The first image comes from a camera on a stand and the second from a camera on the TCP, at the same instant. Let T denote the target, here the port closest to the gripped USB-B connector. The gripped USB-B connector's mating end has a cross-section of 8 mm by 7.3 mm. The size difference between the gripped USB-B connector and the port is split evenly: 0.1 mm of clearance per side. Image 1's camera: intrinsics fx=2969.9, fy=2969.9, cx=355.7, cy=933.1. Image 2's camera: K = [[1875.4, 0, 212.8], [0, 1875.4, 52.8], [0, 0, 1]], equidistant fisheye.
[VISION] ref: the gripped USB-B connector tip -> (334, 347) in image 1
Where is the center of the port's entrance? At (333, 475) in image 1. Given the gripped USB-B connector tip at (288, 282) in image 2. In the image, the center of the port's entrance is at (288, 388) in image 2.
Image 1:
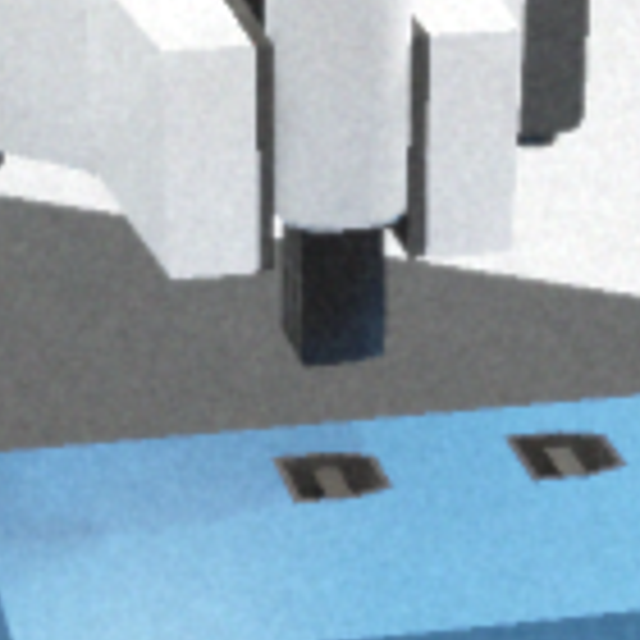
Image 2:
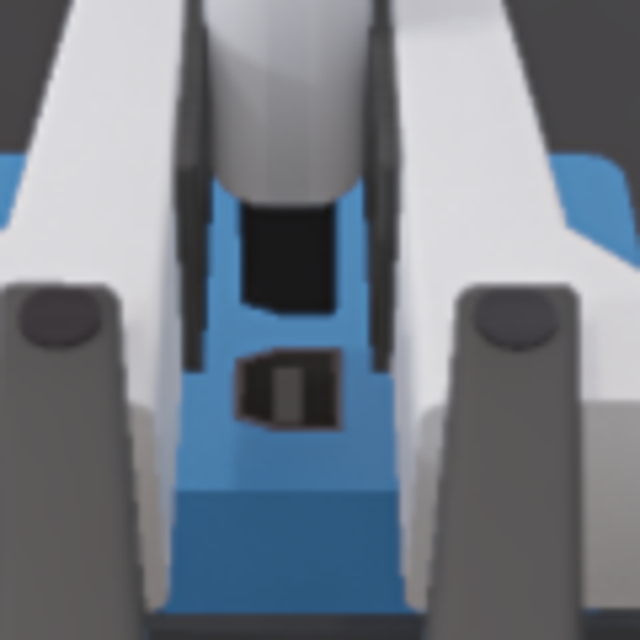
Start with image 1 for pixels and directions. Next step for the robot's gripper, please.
It's lined up and straight, so slide it straight in.
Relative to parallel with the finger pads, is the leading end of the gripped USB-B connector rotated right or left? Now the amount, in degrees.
0 degrees
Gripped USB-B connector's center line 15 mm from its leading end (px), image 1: (336, 172)
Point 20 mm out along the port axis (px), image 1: (334, 252)
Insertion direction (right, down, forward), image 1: [-0.01, 0.83, 0.55]
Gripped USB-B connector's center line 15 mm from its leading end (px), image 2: (288, 129)
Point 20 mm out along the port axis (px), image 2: (288, 202)
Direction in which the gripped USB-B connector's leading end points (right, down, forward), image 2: [0.03, 0.81, 0.59]
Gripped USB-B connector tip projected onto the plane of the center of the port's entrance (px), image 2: (288, 387)
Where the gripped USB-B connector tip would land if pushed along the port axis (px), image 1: (333, 476)
